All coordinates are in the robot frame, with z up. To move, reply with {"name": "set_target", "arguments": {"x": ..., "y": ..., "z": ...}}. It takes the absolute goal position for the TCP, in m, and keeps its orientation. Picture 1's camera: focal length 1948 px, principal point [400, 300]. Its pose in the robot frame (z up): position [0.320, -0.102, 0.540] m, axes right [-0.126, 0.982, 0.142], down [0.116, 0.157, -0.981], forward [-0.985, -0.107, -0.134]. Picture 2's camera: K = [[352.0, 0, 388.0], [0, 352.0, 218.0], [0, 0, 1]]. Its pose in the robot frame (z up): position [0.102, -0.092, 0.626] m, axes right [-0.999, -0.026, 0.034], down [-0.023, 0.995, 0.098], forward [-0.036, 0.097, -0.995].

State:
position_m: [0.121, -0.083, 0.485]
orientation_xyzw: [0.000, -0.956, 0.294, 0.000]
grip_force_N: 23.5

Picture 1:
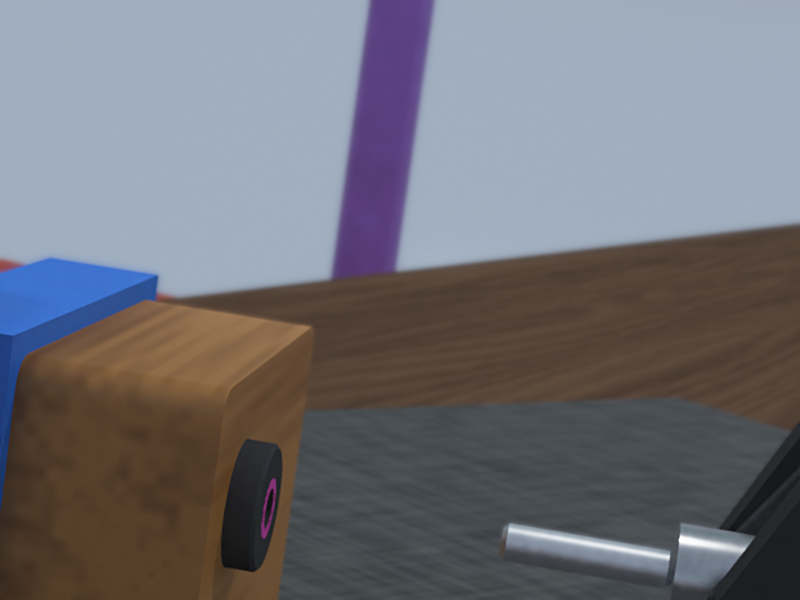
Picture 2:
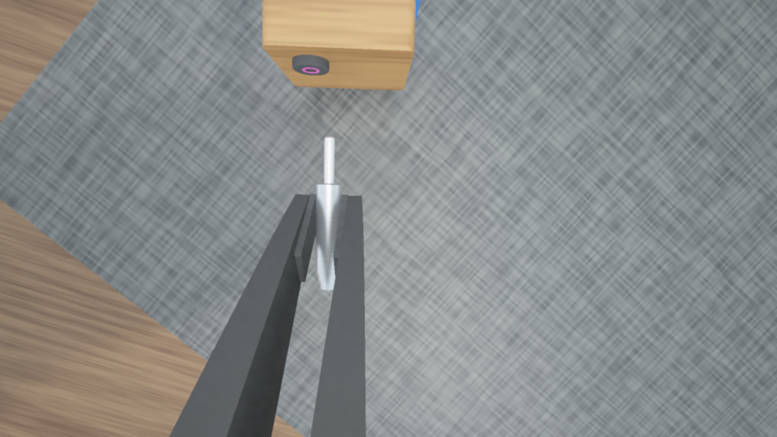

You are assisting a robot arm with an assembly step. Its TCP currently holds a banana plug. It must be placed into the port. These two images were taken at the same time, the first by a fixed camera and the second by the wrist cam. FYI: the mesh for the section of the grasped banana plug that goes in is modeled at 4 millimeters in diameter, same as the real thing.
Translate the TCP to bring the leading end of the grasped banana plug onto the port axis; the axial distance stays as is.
{"name": "set_target", "arguments": {"x": 0.128, "y": -0.083, "z": 0.486}}
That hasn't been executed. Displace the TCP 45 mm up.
{"name": "set_target", "arguments": {"x": 0.121, "y": -0.083, "z": 0.530}}
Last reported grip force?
23.5 N
